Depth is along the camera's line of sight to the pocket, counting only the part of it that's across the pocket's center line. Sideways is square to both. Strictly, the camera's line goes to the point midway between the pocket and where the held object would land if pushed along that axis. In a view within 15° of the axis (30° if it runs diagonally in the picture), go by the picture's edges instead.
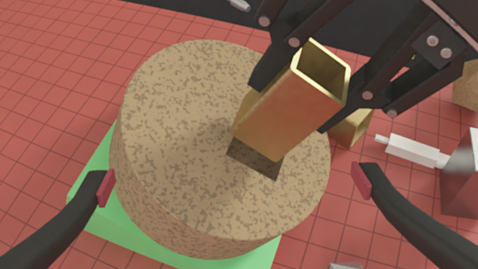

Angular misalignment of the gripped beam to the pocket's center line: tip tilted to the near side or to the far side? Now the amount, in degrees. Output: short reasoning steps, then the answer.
If it were straight, the gripped beam would be seen about 39° from end-on
It's seen about 46° from end-on
Its tail end leans 46 - 39 = 7° to the far side, so its tip points to the near side
Answer: Near side, 7°
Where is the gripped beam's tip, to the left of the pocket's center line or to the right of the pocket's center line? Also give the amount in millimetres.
Left, 6.3 mm
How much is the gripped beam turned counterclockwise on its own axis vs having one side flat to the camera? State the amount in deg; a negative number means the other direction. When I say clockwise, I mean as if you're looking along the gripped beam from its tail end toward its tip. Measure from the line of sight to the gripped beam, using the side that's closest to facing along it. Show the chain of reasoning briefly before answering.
Across its tip, its midline runs from (237, 113) to (283, 142)
Square to the camera, that would run from (241, 107) to (279, 148)
So it's rolled about 19° counterclockwise
Answer: 19
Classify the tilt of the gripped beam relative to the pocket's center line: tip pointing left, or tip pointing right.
Left
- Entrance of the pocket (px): (259, 146)
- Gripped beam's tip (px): (260, 128)
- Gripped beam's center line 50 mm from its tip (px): (317, 72)
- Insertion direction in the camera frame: [-0.35, 0.51, 0.78]
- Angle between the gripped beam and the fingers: 0°
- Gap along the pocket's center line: 12.9 mm
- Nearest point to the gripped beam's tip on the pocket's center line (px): (270, 135)
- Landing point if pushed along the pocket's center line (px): (250, 139)
